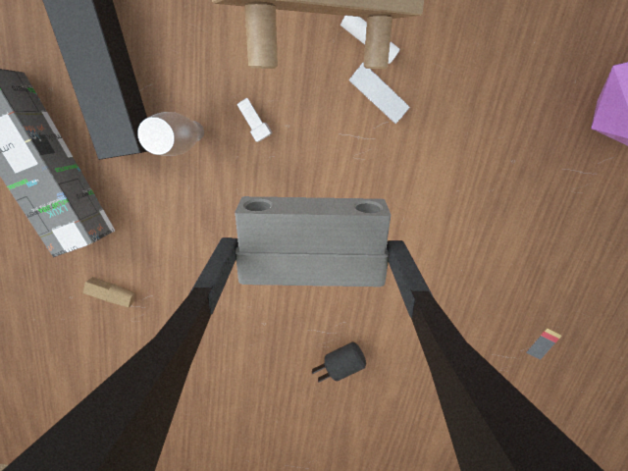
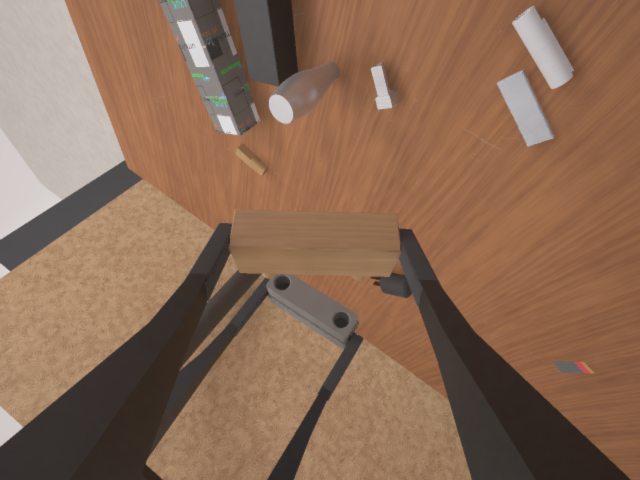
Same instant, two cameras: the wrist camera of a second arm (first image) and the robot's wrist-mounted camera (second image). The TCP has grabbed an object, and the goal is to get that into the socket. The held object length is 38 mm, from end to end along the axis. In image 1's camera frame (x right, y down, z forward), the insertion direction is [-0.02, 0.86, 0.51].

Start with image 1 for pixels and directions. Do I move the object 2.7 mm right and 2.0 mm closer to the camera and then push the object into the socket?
Not yet. That move goes the wrong way. Swing the object's back end 4° closer to the camera, pivoting on its leading end. Turn it 32° clockwise, as seen from its back end. Move the object 2.7 mm left and 2.0 mm closer to the camera. Then guide it straight in.

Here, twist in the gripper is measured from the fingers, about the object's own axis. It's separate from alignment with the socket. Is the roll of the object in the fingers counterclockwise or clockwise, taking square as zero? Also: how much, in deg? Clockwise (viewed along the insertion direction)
0°

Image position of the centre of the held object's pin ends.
(324, 68)

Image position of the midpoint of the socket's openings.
(313, 205)

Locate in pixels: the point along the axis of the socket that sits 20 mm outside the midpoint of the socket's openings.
(314, 151)

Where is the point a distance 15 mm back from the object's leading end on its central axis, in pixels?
(325, 9)

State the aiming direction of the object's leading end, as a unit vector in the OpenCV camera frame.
[-0.01, 0.89, 0.45]

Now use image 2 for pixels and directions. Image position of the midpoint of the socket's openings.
(311, 300)

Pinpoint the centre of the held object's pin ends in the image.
(315, 272)

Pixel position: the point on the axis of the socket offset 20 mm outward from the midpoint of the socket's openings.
(309, 289)

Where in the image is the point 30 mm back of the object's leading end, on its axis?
(315, 240)

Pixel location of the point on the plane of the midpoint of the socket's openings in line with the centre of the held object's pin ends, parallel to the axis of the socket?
(317, 300)

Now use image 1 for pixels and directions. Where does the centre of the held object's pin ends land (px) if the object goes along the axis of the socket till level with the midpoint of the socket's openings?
(320, 203)
